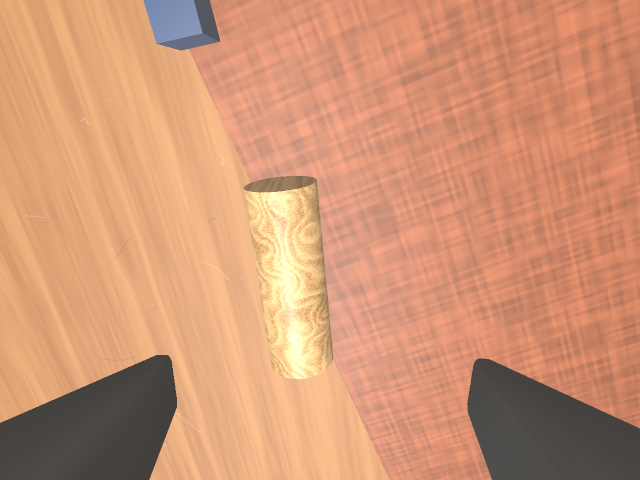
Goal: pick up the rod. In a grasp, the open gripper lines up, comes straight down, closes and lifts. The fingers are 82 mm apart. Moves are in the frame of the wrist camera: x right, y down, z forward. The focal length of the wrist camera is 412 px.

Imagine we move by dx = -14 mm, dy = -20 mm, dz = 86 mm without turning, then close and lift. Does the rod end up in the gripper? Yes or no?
No

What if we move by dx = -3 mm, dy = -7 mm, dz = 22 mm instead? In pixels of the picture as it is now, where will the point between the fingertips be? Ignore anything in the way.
(312, 339)

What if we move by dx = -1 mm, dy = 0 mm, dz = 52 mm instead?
(318, 338)

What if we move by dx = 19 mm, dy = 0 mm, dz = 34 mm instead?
(373, 349)

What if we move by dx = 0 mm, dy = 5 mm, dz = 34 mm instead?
(321, 364)

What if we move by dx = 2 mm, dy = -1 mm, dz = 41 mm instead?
(327, 342)

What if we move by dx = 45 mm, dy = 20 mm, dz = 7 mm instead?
(476, 442)

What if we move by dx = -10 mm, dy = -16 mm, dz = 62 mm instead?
(297, 294)
